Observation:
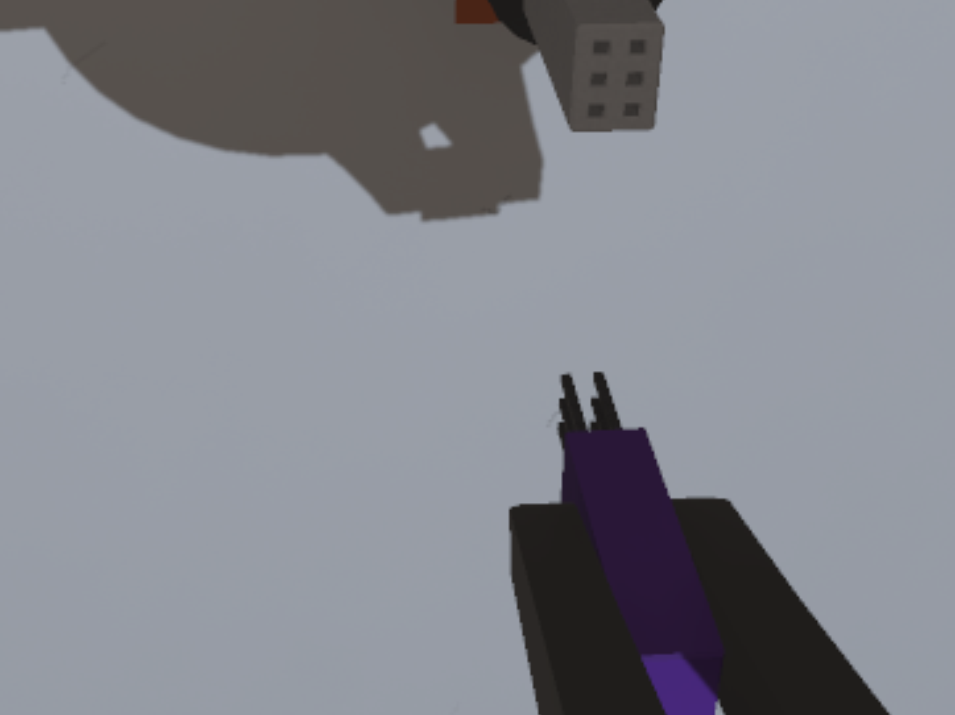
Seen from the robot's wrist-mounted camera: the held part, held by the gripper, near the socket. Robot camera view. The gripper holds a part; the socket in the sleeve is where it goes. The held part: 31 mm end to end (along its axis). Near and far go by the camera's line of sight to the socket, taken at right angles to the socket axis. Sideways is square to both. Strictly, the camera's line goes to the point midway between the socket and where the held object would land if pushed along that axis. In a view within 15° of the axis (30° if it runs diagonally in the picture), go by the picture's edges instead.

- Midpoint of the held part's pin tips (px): (579, 401)
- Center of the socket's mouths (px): (617, 80)
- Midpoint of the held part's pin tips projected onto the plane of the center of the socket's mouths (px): (579, 398)
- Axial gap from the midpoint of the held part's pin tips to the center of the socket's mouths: 0.3 mm

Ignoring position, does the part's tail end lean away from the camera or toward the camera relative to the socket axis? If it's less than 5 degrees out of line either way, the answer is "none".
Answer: none

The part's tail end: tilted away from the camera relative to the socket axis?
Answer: Yes
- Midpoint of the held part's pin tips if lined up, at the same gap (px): (618, 82)

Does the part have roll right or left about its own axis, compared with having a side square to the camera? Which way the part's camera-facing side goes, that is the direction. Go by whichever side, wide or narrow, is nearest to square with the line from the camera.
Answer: Right

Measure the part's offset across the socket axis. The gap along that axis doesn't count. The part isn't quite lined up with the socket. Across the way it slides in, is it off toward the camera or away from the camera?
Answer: away

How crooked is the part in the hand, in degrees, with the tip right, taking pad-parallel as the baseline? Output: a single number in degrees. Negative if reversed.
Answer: -1

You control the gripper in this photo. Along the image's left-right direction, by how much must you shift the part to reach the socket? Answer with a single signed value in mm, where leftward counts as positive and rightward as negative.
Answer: -14.7 mm

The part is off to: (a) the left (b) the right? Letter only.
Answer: a
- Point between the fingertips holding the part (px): (615, 526)

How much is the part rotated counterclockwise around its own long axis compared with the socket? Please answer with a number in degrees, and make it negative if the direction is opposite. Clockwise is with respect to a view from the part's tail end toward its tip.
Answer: 1

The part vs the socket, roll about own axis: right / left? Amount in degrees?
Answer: Left, 1 degree
